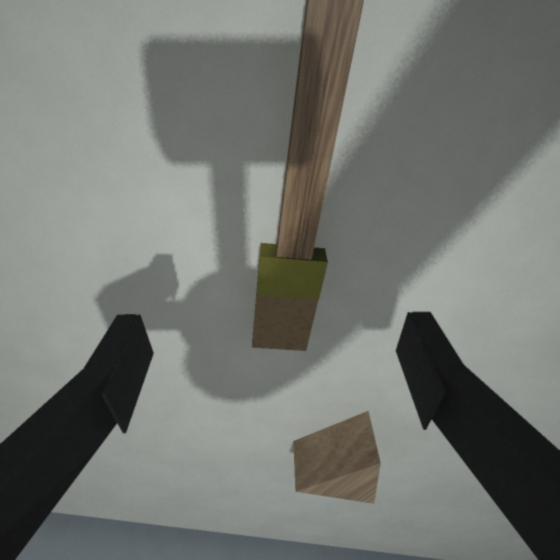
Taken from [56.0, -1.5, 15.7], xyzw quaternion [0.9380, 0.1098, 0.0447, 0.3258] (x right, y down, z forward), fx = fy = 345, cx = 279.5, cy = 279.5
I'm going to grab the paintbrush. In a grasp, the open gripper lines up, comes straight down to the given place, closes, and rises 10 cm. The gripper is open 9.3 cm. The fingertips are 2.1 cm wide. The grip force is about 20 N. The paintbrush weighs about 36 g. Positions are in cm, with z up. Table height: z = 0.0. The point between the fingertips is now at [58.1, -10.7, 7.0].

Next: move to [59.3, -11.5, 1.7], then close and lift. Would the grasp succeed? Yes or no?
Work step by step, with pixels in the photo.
Open fingertips: [201, 271] and [384, 269]
Their height above the table: 1.7 cm
Way in: clear.
Between the pads: nothing. They close 0.4 cm short of it.
Answer: No

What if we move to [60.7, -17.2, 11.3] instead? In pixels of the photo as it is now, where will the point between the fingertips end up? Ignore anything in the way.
[301, 535]

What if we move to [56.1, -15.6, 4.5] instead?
[213, 356]

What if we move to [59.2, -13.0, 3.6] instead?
[285, 317]

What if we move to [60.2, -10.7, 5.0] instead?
[323, 306]
